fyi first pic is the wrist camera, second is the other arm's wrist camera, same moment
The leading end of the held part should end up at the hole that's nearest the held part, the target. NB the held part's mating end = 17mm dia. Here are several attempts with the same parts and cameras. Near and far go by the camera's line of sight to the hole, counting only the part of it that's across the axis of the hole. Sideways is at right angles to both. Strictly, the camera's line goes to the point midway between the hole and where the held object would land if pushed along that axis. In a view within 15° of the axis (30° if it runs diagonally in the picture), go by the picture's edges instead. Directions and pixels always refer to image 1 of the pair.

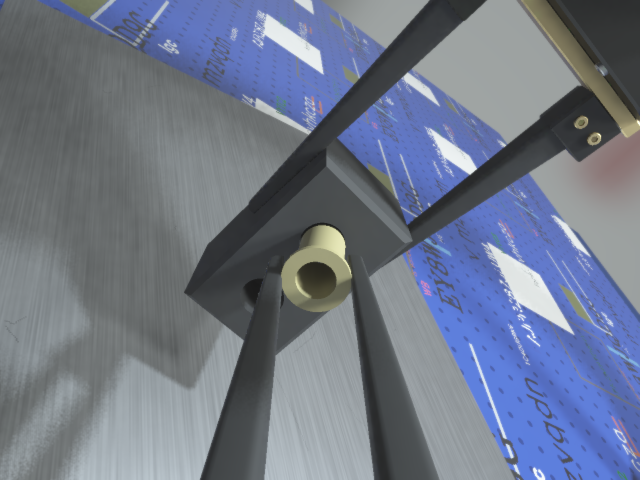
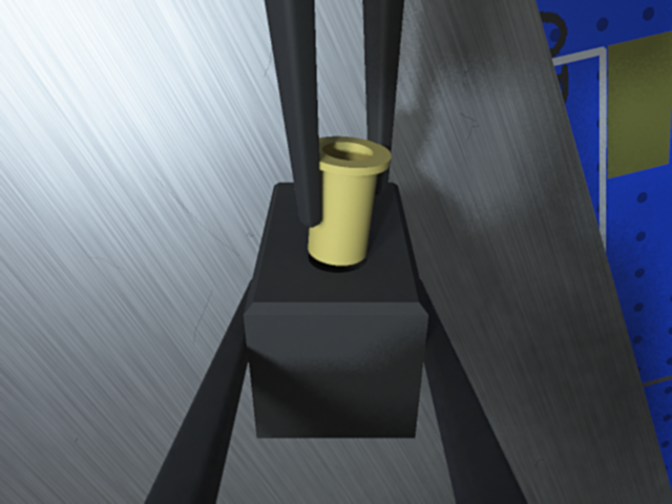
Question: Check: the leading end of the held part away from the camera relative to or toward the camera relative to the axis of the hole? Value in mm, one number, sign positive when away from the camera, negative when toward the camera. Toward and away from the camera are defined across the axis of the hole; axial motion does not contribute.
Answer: 0

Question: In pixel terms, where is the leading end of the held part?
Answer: [322, 246]

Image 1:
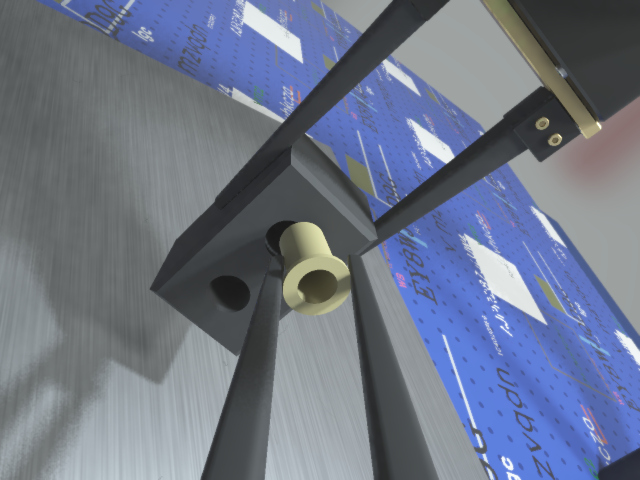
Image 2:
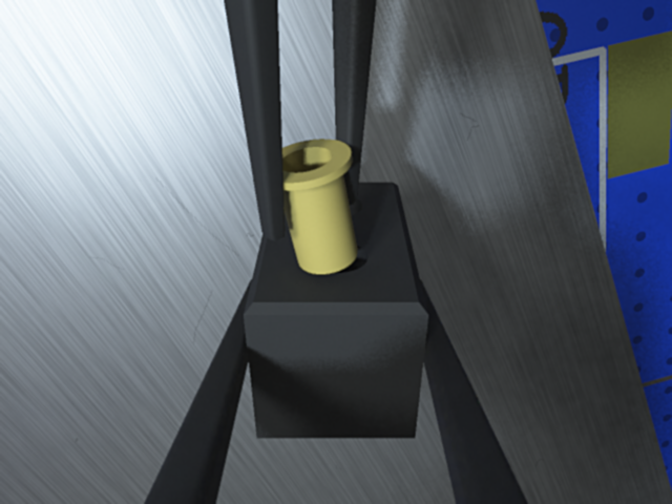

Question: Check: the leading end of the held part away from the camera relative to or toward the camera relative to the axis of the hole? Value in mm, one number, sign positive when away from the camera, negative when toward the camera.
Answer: -2

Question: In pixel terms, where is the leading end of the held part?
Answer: [302, 242]

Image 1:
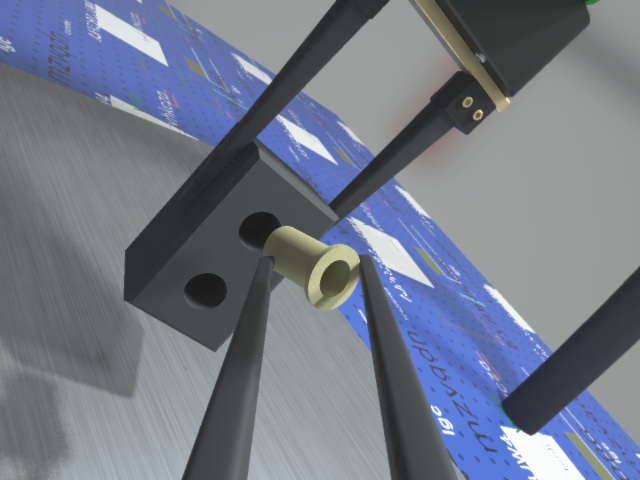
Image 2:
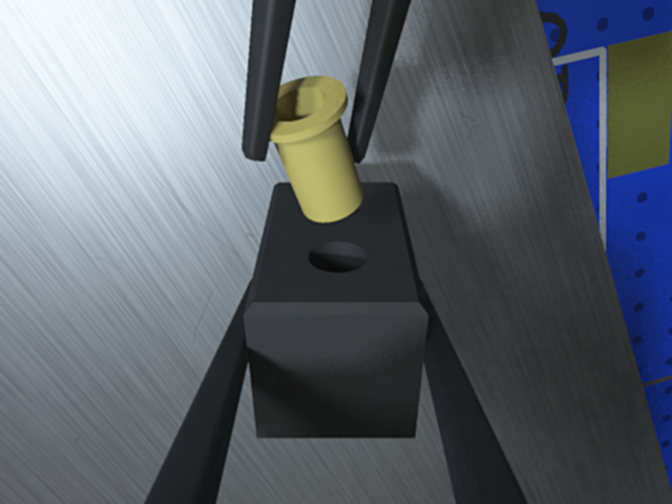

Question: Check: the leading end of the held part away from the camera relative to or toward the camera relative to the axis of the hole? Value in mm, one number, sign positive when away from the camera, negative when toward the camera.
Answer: 0

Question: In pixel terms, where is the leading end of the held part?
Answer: [282, 247]

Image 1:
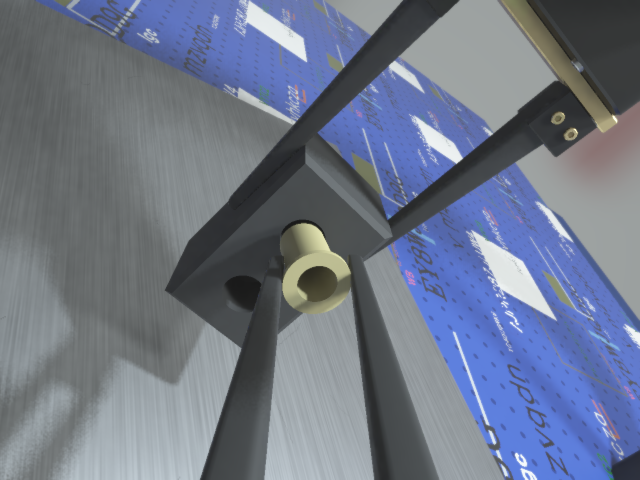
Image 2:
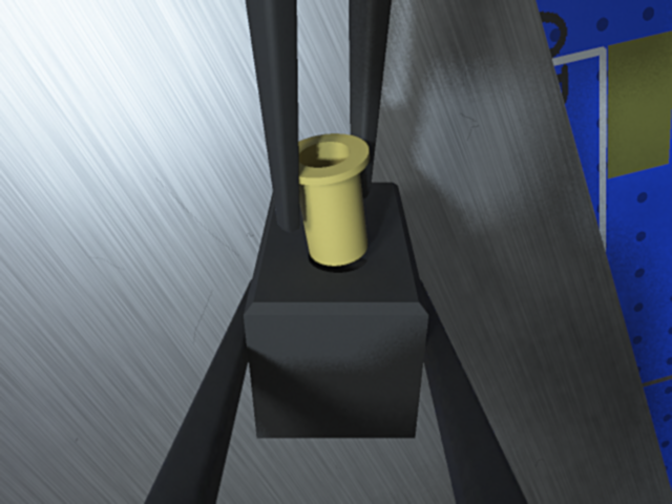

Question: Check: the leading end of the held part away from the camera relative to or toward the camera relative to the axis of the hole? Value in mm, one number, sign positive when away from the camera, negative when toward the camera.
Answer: 0

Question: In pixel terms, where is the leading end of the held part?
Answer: [302, 244]

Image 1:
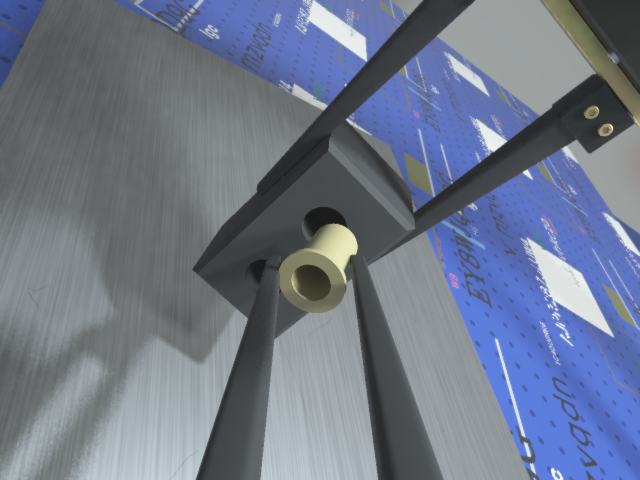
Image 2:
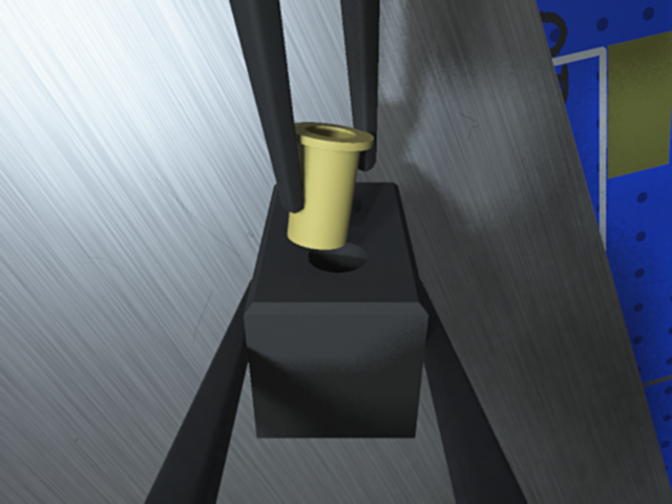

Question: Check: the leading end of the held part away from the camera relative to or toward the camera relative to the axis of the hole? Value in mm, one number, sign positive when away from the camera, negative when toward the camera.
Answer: 2

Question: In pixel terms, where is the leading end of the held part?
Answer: [335, 244]

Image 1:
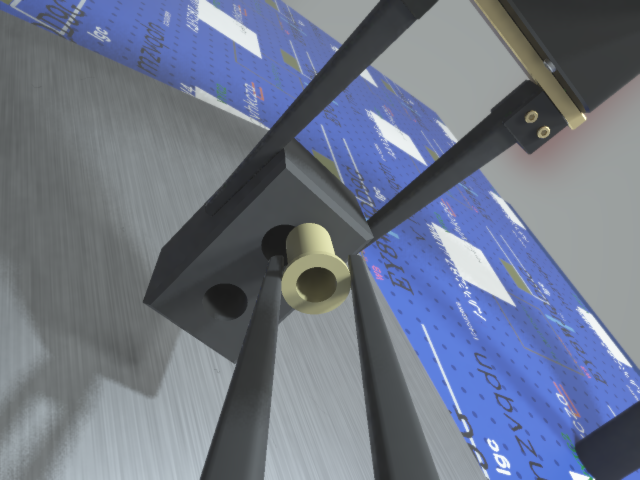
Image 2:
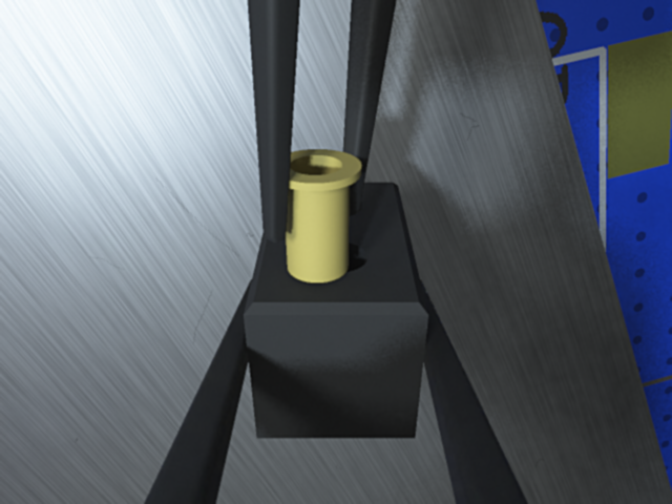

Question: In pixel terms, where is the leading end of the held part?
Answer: [308, 243]
